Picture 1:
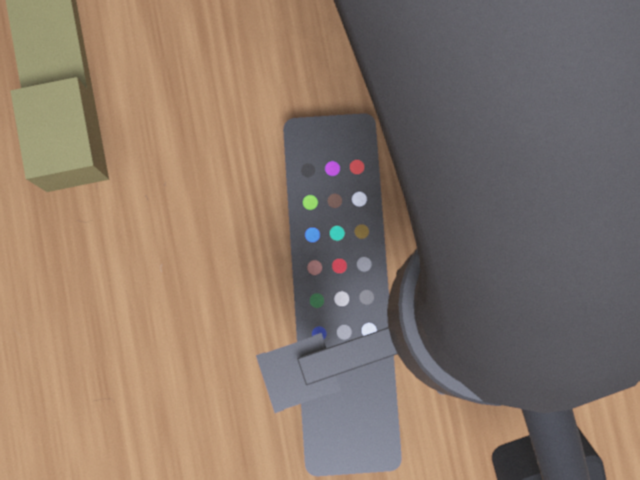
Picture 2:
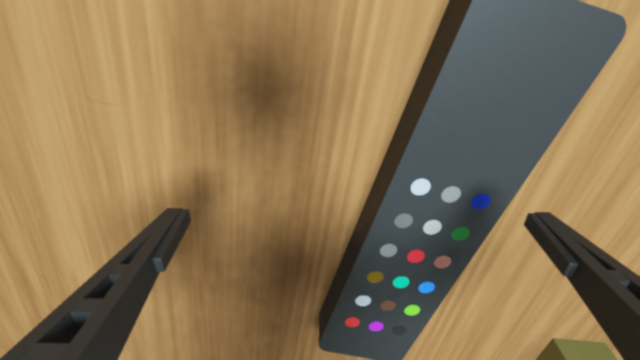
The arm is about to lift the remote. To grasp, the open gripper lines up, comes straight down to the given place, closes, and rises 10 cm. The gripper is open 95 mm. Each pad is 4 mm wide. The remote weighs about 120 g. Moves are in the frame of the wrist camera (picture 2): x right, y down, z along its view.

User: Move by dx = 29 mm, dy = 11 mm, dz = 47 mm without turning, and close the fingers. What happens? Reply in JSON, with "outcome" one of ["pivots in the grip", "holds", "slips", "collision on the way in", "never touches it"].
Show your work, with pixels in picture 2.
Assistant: Open fingertips: [301, 228] and [528, 231]
Their height above the table: 11 mm
Way in: clear.
The fingers overlap it by 8 mm from their tips.
Width at the pads: 47 mm
Once gripped, the pads press on it about 15° from head-on.
Weight: about 120 g
Center of mass: [422, 220], 4 mm horizontally from the middle of where it's gripped
The pads can hold that.
Answer: {"outcome": "holds"}

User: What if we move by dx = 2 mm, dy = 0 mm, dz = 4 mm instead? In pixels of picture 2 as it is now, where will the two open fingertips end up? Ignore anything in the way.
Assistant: [202, 212] and [522, 216]

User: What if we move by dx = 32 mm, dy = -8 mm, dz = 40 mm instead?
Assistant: [307, 183] and [545, 185]

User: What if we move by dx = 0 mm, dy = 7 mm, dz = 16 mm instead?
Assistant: [209, 229] and [495, 232]
